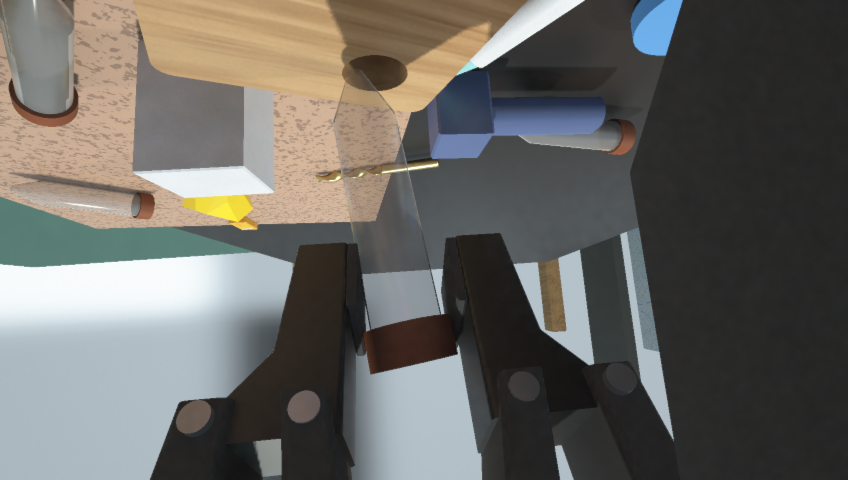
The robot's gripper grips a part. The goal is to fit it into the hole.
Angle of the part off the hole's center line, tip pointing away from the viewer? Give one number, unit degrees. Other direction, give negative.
8
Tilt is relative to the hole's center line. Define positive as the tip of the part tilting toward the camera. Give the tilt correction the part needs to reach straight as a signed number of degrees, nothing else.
8
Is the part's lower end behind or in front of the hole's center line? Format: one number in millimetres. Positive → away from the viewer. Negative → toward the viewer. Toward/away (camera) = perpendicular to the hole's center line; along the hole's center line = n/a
-1.1
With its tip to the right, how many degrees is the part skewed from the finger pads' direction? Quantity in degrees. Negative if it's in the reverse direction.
-8
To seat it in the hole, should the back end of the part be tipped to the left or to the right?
left
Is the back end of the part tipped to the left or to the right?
right
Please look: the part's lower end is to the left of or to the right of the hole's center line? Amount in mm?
5.0 mm left
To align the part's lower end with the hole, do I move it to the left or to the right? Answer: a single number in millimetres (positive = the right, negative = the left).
5.0
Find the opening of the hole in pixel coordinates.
[375, 74]
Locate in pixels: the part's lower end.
[355, 74]
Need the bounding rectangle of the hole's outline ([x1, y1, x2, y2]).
[342, 55, 407, 91]
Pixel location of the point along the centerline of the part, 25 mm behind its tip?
[373, 163]
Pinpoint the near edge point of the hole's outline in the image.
[375, 55]
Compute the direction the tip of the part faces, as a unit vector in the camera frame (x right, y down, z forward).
[-0.21, -0.94, 0.27]
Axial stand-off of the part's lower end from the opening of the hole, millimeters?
0.5 mm
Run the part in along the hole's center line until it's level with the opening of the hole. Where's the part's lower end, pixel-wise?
[354, 72]
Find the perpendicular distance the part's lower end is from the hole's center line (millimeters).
5.1
